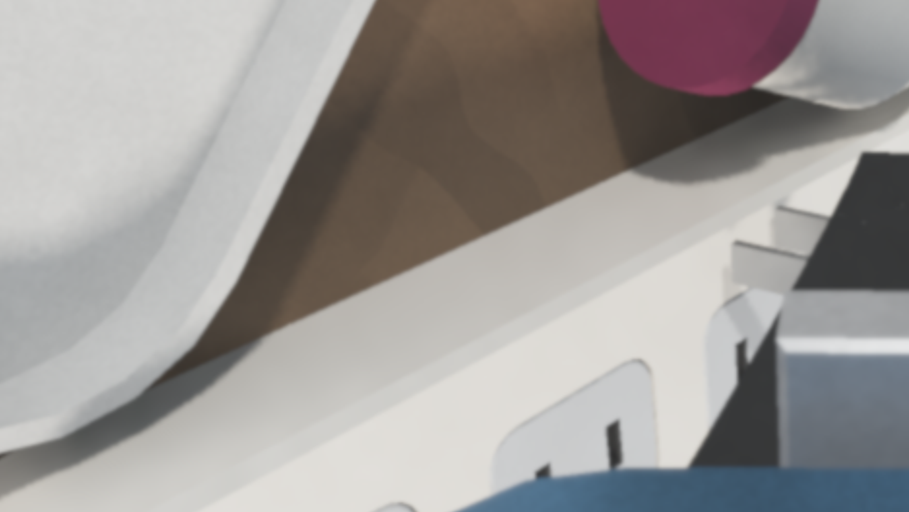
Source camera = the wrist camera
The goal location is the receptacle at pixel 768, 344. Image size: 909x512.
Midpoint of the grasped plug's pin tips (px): (754, 242)
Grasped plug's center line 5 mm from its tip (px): (784, 249)
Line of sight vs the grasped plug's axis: 63°
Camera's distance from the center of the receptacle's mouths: 22.8 cm
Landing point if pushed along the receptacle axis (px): (739, 237)

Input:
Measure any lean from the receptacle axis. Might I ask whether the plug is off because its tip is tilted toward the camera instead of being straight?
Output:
Yes

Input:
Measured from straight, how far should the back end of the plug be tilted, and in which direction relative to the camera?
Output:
9°, toward the camera

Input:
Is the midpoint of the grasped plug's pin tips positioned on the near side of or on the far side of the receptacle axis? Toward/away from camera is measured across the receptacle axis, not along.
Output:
Near side

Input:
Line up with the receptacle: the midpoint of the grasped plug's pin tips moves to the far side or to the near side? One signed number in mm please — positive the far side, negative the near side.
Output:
17.0

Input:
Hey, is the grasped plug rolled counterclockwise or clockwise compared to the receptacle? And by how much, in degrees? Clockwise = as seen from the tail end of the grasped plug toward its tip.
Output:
0°

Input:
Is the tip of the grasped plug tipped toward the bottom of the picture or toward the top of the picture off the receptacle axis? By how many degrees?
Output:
Down, 6°

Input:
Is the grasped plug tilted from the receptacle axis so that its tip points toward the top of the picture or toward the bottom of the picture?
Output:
Down

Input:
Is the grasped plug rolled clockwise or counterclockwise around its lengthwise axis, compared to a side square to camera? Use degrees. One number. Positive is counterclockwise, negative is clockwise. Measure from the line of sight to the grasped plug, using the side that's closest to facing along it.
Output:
30
